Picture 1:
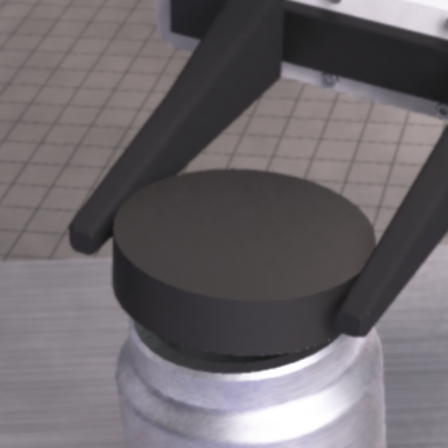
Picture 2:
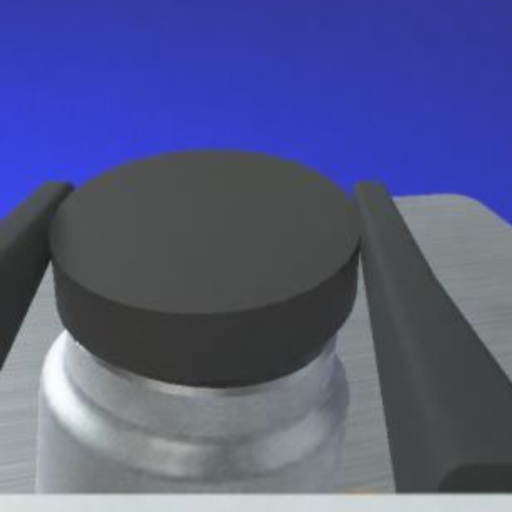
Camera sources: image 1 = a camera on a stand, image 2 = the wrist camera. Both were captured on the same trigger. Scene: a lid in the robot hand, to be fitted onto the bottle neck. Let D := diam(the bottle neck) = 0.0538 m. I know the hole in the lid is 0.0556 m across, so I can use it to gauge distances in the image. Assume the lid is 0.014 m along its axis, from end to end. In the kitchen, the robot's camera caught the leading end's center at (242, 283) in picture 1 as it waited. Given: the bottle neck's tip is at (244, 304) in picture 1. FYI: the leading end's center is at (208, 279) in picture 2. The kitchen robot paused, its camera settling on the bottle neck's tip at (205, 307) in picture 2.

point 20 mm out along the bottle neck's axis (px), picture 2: (214, 217)
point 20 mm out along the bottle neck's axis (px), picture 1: (237, 232)
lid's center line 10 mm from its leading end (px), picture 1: (244, 245)
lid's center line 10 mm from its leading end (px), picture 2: (207, 236)
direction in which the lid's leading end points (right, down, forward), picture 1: [-0.10, 0.88, 0.46]
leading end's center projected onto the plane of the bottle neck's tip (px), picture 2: (205, 307)
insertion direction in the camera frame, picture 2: [-0.12, 0.94, 0.31]

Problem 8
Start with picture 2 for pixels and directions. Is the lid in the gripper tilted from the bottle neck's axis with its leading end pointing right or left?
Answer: right

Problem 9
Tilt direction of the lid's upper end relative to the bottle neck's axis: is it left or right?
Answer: left
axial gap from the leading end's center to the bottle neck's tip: 6.2 mm
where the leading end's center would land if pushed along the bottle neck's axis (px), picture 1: (244, 305)

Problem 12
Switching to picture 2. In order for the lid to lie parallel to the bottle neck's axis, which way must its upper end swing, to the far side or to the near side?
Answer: far side

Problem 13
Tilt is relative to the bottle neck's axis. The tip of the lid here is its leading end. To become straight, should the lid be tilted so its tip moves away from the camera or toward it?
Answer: It should be tilted so its tip moves toward the camera.
